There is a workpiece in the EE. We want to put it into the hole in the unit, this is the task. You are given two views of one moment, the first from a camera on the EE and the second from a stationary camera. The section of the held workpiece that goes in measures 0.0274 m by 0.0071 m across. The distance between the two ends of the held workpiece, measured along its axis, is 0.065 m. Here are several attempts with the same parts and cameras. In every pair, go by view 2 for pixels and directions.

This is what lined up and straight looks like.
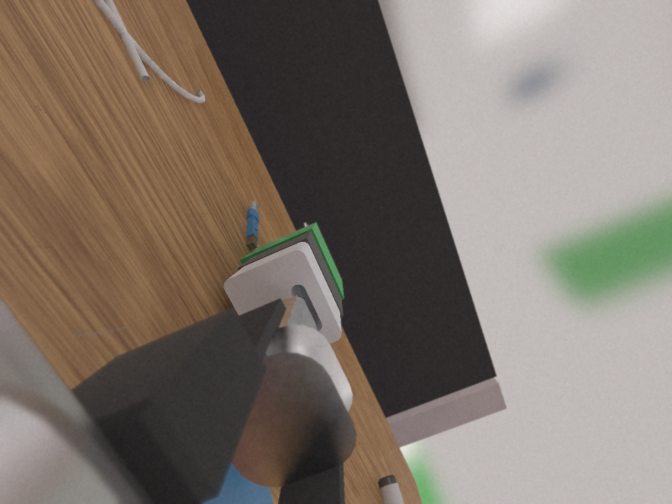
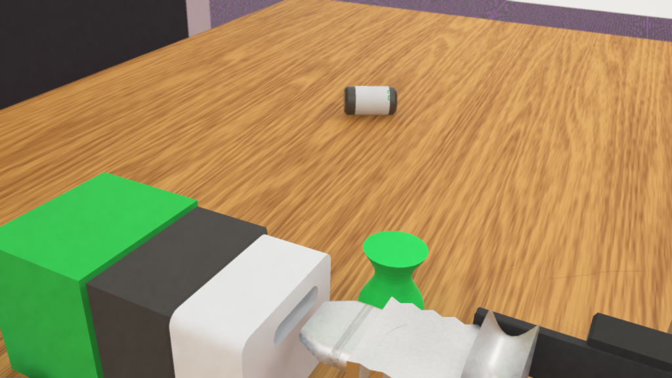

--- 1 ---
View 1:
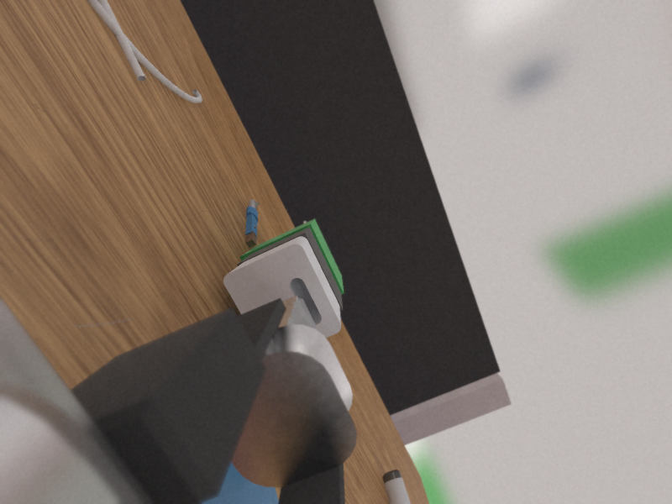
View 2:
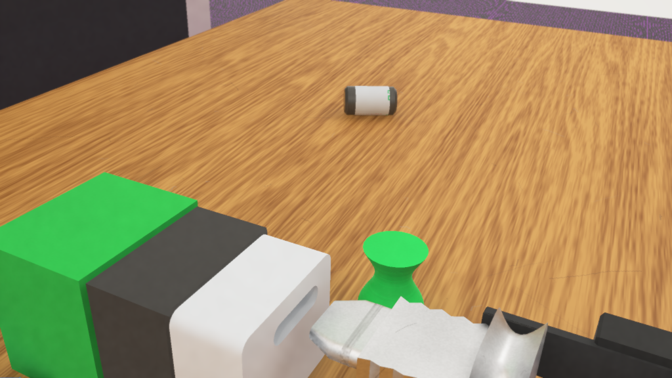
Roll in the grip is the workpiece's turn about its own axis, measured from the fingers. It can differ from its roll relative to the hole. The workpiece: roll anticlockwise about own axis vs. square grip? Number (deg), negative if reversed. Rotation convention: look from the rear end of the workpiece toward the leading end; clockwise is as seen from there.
0

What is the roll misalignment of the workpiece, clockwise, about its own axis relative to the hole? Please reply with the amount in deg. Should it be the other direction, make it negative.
+1

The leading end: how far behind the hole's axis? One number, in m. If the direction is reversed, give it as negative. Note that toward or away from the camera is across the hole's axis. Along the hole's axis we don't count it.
+0.0030

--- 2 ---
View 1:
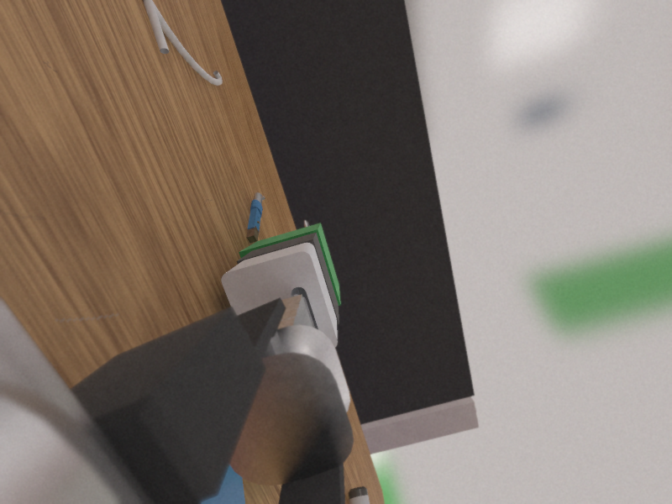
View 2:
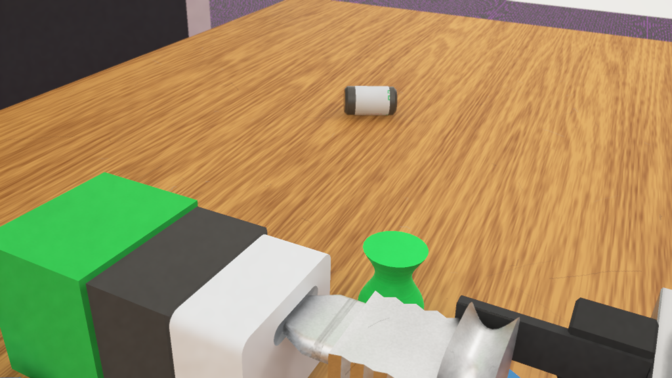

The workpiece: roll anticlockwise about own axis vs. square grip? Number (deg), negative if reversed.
-7

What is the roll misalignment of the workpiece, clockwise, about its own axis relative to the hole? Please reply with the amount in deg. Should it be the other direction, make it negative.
0

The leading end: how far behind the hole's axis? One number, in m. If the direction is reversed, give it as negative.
-0.0001
